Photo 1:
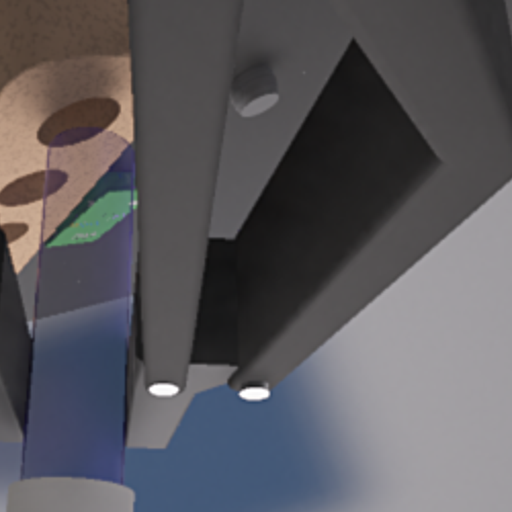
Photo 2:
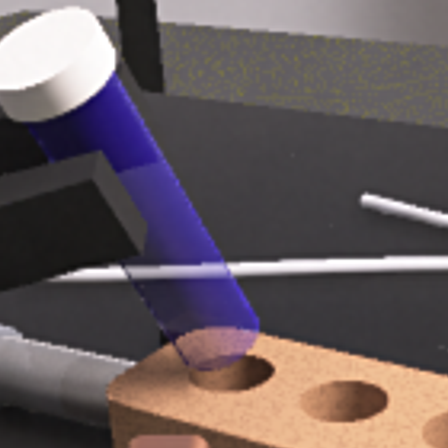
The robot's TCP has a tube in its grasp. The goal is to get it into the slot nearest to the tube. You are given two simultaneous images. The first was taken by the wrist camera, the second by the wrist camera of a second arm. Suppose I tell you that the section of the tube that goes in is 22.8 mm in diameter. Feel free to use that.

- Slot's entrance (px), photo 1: (78, 123)
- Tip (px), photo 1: (91, 154)
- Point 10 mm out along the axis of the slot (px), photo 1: (91, 158)
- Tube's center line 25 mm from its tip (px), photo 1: (86, 238)
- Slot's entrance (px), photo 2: (231, 372)
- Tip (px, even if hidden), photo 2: (221, 340)
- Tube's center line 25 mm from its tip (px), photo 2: (181, 277)
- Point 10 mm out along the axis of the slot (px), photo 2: (228, 339)
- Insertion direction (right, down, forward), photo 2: [0.04, 0.89, 0.45]
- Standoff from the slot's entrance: 10 mm
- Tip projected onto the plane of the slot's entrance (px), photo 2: (224, 372)
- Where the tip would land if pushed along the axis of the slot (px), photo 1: (78, 119)
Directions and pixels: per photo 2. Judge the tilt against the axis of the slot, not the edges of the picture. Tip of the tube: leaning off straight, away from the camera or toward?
Away
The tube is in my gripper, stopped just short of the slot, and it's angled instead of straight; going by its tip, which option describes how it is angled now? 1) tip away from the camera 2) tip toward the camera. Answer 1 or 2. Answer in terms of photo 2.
1
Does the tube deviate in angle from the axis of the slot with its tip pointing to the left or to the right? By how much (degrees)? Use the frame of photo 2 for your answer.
Right, 19.7°
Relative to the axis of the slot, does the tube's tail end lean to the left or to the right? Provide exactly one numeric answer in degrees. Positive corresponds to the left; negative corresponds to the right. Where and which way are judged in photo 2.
+19.7
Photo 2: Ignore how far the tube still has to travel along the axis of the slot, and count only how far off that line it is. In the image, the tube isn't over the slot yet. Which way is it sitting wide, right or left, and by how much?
Left, 2 mm
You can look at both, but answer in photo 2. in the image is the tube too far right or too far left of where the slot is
too far left
